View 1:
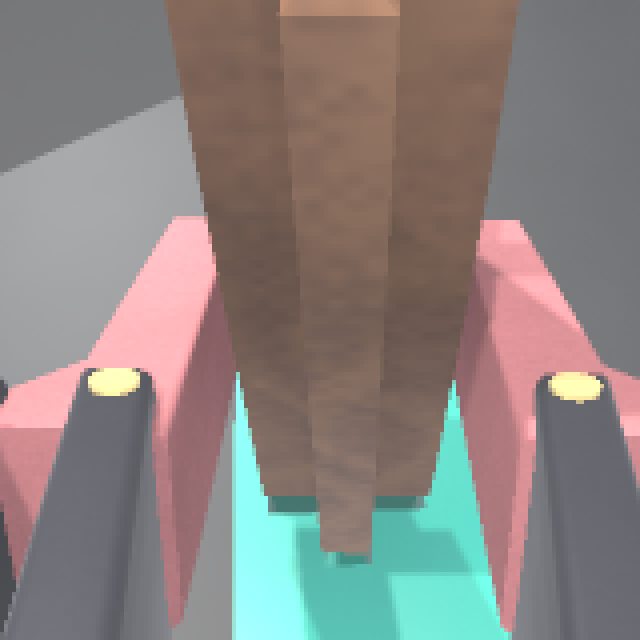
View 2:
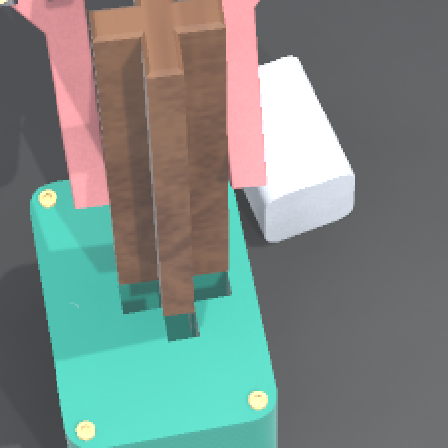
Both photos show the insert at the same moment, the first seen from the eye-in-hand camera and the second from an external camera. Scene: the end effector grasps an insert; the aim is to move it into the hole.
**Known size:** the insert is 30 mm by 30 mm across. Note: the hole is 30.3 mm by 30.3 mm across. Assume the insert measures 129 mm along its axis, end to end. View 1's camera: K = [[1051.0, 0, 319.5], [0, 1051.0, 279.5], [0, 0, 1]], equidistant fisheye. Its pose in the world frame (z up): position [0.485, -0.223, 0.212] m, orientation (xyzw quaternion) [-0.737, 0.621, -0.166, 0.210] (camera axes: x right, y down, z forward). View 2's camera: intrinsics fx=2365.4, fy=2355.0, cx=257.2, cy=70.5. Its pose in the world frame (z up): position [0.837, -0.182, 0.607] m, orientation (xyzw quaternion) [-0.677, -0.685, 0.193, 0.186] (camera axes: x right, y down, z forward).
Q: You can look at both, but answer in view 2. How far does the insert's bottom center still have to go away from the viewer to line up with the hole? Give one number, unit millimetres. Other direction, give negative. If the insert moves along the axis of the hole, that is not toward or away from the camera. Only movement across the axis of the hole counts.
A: -2
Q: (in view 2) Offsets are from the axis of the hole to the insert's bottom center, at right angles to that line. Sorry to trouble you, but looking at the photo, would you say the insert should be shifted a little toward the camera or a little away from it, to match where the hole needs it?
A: toward
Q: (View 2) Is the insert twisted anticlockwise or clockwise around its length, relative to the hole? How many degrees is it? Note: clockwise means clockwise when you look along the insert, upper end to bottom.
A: clockwise, 3°
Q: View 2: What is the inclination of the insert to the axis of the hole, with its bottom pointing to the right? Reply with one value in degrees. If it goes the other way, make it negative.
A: -1
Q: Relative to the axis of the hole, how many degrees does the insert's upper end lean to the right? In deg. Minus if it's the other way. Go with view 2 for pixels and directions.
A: 1
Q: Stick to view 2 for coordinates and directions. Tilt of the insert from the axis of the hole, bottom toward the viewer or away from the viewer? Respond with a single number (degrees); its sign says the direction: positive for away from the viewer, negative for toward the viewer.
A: 1
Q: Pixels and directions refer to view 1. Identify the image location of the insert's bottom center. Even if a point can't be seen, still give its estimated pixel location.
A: (346, 476)
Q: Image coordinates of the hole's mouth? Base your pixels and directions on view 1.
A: (345, 490)
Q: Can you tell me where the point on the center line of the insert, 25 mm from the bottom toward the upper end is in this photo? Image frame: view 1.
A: (346, 420)
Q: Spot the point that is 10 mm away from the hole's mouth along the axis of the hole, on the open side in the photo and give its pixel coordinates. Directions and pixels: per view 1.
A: (346, 472)
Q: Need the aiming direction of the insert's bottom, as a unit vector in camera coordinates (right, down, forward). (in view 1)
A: [0.03, 0.53, 0.85]
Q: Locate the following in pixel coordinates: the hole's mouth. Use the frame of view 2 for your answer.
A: (175, 290)
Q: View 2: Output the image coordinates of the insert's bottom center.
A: (172, 265)
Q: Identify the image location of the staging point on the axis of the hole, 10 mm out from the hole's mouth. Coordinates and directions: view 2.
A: (173, 274)
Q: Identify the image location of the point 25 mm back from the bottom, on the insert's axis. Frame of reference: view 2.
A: (169, 224)
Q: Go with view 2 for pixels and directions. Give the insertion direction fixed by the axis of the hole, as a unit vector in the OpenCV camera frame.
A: [0.01, 0.52, 0.86]
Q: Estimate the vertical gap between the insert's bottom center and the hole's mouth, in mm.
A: 12 mm
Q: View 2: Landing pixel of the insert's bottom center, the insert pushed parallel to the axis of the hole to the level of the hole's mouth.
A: (173, 285)
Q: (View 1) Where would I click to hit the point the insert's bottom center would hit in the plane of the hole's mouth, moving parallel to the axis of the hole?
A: (346, 497)
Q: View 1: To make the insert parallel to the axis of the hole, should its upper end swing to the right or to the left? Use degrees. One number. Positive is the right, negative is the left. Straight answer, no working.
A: 1
